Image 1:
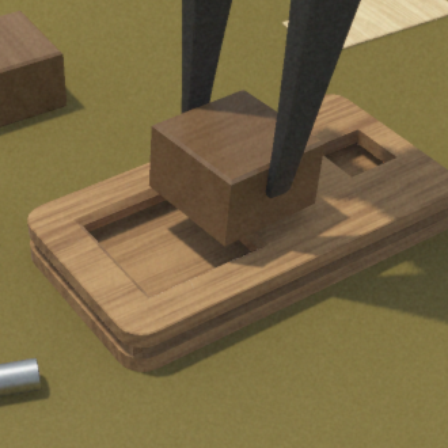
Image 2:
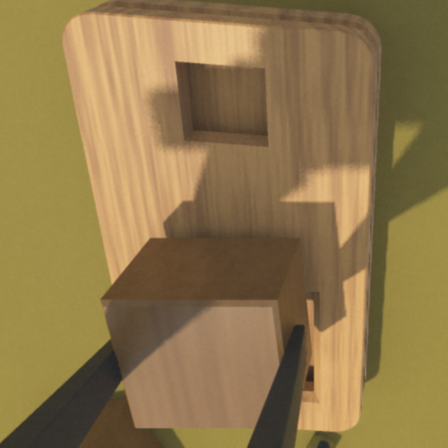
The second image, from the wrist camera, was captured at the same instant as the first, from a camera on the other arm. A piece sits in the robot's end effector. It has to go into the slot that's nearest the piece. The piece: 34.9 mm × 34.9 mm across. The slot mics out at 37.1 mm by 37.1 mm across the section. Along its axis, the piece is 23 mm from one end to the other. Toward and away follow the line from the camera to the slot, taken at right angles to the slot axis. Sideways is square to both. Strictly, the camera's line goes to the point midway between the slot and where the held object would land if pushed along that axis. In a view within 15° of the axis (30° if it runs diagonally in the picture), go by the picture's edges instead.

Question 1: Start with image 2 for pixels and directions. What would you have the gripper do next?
Tilt the piece's rear end 3° away from the camera, pivoting on its leading end. Twist it 5° clockwise, as seen from its rear end. Shift the piece 6.4 mm right and 20.4 mm away from the camera. Then slide it straight in.
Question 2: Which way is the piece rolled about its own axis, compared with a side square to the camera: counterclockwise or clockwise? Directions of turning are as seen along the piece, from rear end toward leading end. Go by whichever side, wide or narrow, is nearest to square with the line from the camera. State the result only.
Counterclockwise
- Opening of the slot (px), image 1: (169, 231)
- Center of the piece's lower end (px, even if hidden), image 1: (231, 197)
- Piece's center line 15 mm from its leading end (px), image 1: (235, 155)
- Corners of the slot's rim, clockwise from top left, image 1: (82, 220), (186, 178), (258, 243), (150, 291)
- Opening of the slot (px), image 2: (243, 345)
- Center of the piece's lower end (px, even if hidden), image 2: (236, 295)
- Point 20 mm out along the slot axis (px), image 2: (216, 413)
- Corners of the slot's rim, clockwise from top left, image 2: (164, 287), (311, 297), (312, 397), (180, 389)
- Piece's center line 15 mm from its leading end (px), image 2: (214, 341)
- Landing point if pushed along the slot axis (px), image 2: (241, 283)
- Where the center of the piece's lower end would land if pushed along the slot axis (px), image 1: (230, 208)
